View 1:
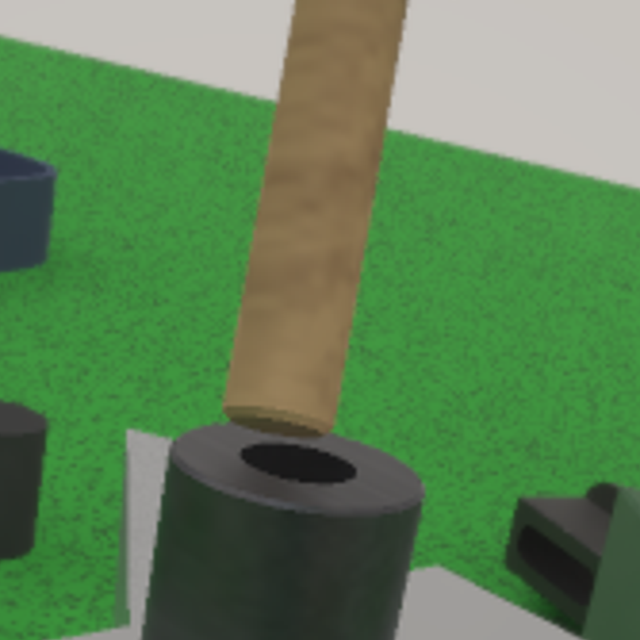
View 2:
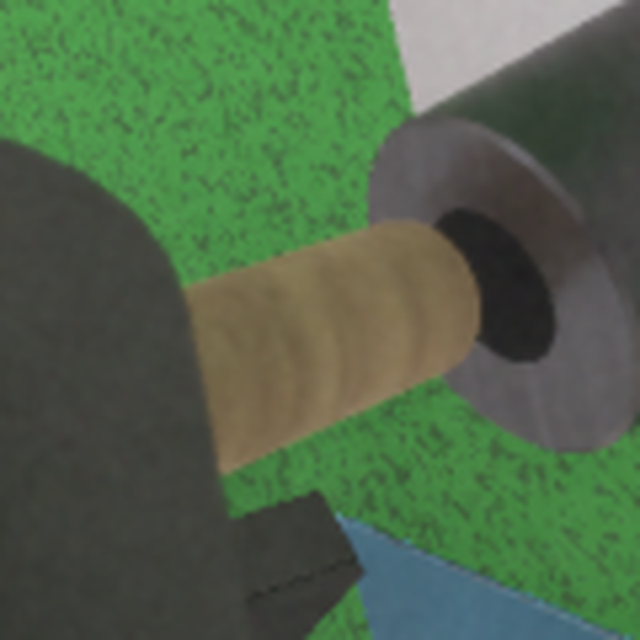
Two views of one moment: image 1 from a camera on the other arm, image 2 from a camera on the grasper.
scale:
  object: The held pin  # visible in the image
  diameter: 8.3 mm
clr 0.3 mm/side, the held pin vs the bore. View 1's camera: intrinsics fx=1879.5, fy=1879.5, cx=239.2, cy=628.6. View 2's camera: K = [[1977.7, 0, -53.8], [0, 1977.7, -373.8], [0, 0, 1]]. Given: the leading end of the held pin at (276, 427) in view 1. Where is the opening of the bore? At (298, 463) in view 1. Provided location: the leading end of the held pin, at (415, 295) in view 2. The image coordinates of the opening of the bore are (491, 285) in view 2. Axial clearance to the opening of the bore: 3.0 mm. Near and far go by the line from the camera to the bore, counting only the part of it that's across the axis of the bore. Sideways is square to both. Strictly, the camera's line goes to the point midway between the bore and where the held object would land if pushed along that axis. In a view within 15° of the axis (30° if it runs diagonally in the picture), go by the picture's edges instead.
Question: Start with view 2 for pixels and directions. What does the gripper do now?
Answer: Tilt the held pin's tail end 5° toward the bottom of the picture and 25° away from the viewer, pivoting on its tip. Move the held pin 2 mm toward the bottom of the picture and 2 mm toward the viewer. Then guide it straight in.
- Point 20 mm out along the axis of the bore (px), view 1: (345, 196)
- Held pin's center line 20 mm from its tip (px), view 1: (323, 162)
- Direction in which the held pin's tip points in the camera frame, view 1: [-0.17, 0.98, -0.05]
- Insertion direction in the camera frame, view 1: [-0.15, 0.91, 0.39]
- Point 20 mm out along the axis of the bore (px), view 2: (219, 458)
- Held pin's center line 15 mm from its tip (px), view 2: (274, 350)
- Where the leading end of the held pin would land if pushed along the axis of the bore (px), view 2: (452, 272)
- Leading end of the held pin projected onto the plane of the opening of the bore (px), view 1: (269, 466)
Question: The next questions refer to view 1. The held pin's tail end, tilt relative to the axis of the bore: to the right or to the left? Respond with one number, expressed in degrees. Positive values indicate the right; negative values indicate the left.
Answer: 0
